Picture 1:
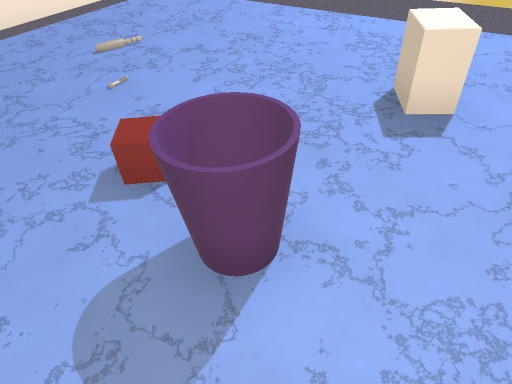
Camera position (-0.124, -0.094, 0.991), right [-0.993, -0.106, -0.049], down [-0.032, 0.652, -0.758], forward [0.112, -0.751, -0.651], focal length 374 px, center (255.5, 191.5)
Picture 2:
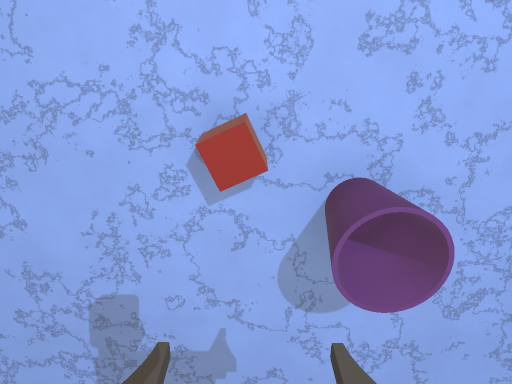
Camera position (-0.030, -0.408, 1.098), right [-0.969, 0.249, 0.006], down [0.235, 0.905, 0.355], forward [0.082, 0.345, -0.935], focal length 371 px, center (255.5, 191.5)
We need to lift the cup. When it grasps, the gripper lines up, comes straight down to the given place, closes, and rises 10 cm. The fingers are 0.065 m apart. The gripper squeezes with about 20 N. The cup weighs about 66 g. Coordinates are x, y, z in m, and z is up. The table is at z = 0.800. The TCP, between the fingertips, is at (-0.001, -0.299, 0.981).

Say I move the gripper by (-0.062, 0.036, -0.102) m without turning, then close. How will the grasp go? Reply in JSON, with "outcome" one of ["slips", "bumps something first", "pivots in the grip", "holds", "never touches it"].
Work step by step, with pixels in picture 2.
Open fingertips: (305, 258) and (400, 259)
Their height above the table: 0.078 m
Way in: clear.
The fingers overlap it by 0.013 m from their tips.
Width at the pads: 0.004 m
Once gripped, the pads press on it head-on.
Weight: about 66 g
Center of mass: (370, 229), 0.036 m horizontally from the middle of where it's gripped
The pads can hold that.
Answer: {"outcome": "holds"}

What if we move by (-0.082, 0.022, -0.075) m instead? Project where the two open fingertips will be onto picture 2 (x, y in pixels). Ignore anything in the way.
(339, 254) and (448, 255)

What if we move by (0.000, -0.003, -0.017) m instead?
(177, 314) and (323, 315)
